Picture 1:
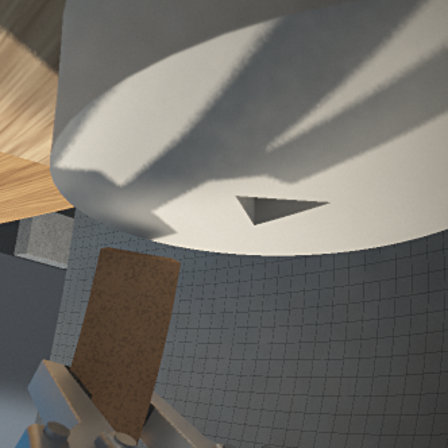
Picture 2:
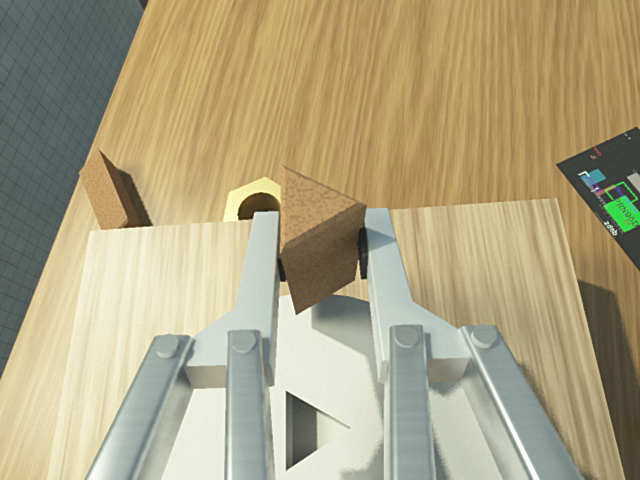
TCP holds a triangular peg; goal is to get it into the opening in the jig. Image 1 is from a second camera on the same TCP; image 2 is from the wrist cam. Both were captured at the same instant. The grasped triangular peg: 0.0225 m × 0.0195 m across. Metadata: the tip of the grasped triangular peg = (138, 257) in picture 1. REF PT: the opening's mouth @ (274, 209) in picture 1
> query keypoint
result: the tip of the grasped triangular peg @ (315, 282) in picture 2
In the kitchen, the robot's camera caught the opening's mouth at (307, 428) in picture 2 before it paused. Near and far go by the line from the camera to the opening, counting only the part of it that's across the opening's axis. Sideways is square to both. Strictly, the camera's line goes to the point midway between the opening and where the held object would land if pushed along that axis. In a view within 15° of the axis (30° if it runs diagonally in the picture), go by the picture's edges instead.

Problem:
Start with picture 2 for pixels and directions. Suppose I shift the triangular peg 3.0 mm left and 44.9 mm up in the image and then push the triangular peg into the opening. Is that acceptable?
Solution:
No. That move goes the wrong way. Swing the triangular peg's tail end 5° left, pivoting on its leading end. Shift the triangular peg 3.0 mm left and 44.9 mm down in the image. Then slide it straight in.
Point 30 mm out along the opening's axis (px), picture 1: (265, 354)
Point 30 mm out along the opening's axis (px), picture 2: (291, 425)
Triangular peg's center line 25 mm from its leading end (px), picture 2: (313, 255)
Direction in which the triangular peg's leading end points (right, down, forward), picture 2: [0.02, 0.39, 0.92]
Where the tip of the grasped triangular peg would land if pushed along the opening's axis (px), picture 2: (317, 287)
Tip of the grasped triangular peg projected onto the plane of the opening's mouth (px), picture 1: (140, 239)
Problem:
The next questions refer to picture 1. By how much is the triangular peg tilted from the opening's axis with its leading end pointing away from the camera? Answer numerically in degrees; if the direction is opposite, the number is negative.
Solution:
+4
